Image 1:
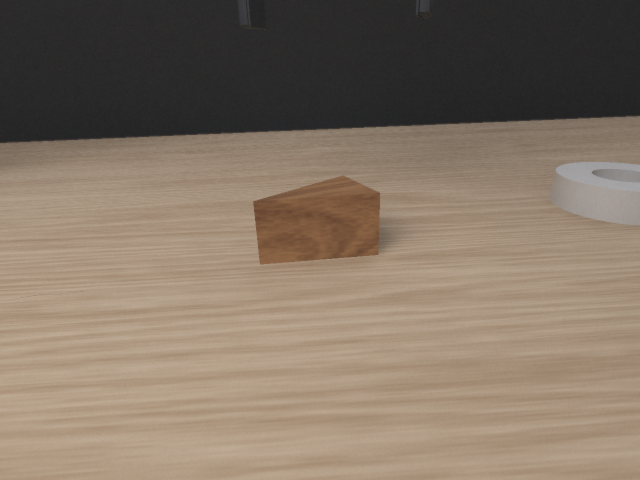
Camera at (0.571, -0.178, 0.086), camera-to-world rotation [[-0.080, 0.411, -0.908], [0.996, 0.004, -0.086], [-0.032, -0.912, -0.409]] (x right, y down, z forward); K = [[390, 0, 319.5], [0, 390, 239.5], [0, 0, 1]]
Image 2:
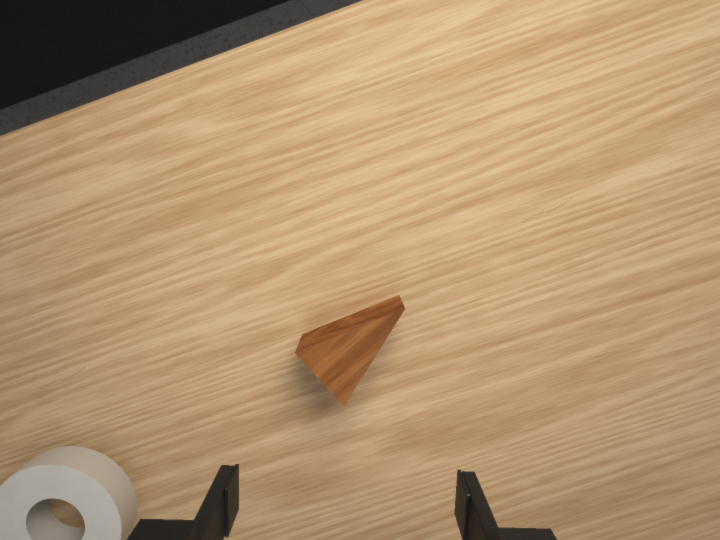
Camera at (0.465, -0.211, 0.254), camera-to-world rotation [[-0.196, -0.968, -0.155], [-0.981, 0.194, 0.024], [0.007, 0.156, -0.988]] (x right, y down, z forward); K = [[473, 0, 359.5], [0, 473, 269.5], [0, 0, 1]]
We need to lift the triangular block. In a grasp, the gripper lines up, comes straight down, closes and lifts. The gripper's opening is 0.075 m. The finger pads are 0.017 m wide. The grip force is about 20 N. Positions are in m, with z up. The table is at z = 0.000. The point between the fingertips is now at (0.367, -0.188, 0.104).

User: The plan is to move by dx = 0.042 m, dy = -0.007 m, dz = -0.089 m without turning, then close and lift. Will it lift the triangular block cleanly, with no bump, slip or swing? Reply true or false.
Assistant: true
